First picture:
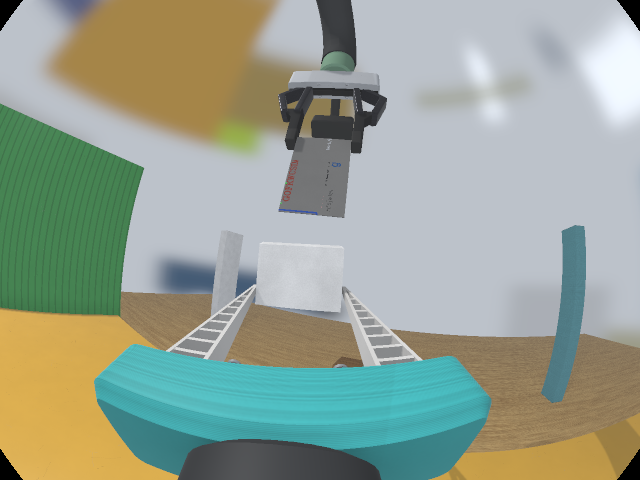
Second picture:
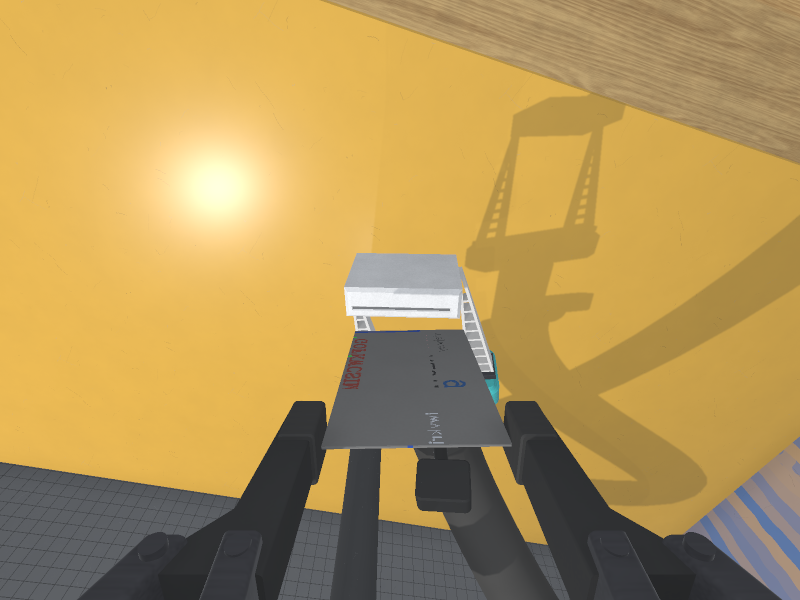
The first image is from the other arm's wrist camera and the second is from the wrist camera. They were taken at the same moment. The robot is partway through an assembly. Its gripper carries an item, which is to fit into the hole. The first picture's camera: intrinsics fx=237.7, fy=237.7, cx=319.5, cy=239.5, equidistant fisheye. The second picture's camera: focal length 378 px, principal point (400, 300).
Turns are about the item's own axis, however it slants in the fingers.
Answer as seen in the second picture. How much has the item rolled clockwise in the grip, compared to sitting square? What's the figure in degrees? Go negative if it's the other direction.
-1
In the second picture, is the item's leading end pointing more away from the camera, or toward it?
away
